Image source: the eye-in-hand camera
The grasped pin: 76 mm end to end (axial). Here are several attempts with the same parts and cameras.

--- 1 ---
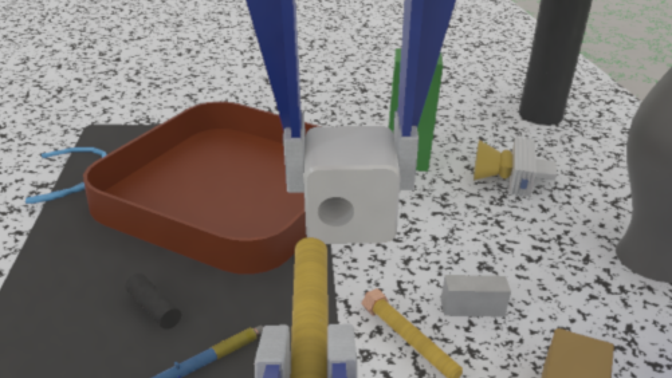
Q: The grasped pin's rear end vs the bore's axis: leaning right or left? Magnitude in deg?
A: 0.0°
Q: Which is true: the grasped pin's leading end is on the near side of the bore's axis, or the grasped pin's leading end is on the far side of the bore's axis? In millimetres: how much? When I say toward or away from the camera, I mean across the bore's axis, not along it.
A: near side, 5.1 mm
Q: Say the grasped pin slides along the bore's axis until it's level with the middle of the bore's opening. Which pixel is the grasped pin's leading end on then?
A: (311, 200)
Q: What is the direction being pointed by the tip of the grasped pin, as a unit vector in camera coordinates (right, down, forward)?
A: [-0.03, -0.63, 0.77]
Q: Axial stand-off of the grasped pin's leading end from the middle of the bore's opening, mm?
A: 25.5 mm

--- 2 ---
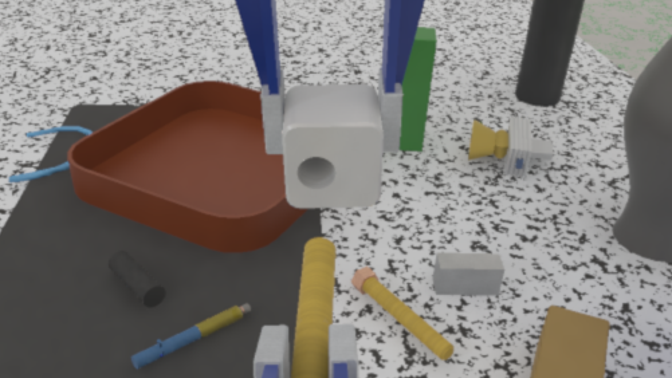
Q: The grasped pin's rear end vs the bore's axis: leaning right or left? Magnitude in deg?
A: left, 2.9°
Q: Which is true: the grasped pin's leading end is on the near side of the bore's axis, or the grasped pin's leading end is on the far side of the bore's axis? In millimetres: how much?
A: far side, 11.1 mm
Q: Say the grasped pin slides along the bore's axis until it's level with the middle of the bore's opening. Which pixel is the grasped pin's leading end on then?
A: (320, 200)
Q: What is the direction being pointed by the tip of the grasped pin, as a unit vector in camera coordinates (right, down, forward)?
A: [0.02, -0.63, 0.77]
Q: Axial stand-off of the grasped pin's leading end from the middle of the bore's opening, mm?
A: 25.2 mm

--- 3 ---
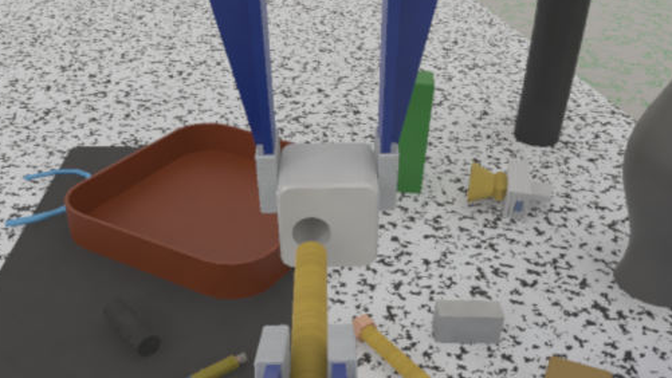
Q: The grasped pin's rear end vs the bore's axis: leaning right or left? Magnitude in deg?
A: 0.0°
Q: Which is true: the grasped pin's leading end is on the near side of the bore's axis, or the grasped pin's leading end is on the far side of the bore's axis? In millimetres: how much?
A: 0.0 mm
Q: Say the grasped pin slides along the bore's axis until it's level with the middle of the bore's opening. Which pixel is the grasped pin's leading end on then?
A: (311, 233)
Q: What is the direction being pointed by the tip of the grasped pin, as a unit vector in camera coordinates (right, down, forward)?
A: [-0.03, -0.61, 0.79]
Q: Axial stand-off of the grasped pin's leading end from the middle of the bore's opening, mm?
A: 9.7 mm

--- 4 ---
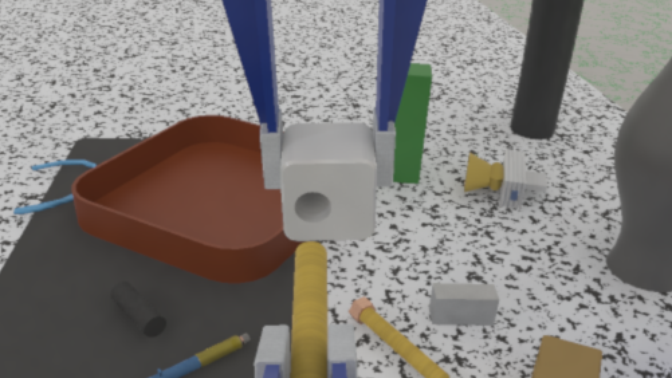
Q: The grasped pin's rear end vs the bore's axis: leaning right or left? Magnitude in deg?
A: 0.0°
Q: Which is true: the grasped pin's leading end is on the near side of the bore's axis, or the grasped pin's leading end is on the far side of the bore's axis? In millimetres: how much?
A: near side, 0.4 mm
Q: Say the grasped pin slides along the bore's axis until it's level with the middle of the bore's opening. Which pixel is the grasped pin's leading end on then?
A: (312, 206)
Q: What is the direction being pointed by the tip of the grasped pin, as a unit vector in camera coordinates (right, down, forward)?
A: [-0.03, -0.61, 0.79]
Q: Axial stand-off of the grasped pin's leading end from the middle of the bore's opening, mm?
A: 25.4 mm

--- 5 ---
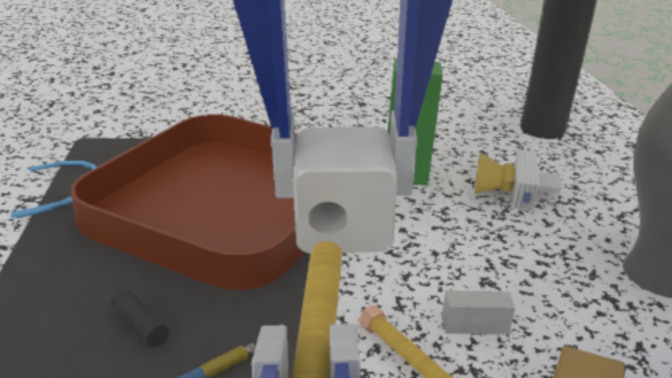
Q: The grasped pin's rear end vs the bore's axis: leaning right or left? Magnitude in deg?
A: left, 4.8°
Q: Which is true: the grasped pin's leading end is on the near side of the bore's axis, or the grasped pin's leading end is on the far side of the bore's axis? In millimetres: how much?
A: far side, 5.4 mm
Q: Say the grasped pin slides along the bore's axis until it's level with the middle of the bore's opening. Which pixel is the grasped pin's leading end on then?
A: (326, 231)
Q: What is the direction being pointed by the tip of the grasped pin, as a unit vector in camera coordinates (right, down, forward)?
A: [0.06, -0.61, 0.79]
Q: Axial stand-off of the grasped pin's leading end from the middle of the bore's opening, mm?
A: 10.4 mm

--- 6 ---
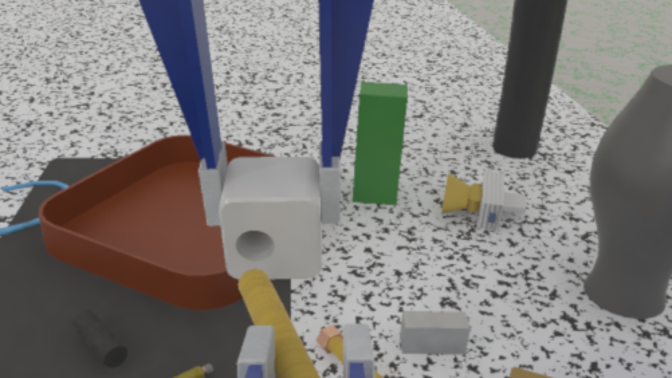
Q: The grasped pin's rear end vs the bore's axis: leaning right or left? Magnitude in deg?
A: right, 15.3°
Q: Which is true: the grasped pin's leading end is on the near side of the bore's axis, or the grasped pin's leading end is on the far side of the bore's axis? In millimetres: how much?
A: far side, 3.8 mm
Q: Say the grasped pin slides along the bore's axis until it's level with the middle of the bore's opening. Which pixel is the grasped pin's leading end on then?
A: (256, 255)
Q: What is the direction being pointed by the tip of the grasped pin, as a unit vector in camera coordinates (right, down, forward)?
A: [-0.33, -0.41, 0.85]
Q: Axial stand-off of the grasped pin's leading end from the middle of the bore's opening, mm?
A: 13.7 mm

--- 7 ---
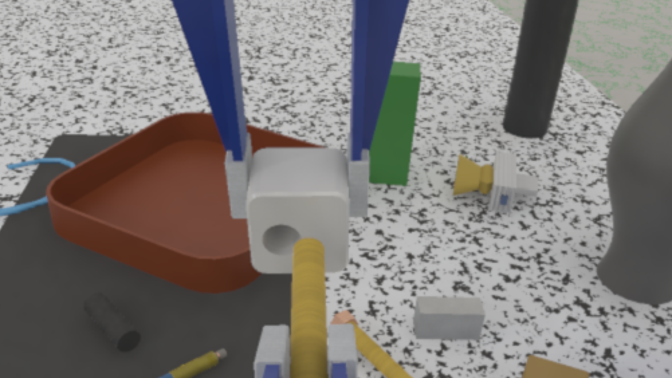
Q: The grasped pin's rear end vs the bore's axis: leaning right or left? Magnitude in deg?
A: right, 0.8°
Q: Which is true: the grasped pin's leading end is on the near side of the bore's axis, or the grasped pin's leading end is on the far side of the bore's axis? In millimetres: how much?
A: near side, 3.6 mm
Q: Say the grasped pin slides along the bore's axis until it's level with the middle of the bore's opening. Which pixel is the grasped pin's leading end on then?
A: (309, 232)
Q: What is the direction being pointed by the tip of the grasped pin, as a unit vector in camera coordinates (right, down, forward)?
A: [-0.04, -0.63, 0.77]
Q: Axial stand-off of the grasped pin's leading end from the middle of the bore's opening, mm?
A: 7.6 mm

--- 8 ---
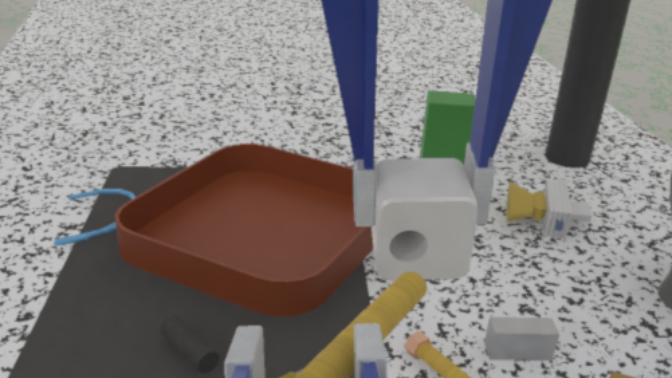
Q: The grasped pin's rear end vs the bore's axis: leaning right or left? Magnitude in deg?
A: left, 29.0°
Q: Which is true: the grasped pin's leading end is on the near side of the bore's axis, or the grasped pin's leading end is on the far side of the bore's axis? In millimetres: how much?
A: far side, 2.0 mm
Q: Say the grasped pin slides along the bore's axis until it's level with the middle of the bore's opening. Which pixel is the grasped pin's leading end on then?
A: (408, 251)
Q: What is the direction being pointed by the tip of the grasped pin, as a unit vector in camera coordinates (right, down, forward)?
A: [0.50, -0.39, 0.78]
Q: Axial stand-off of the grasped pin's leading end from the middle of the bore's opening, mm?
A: 17.5 mm
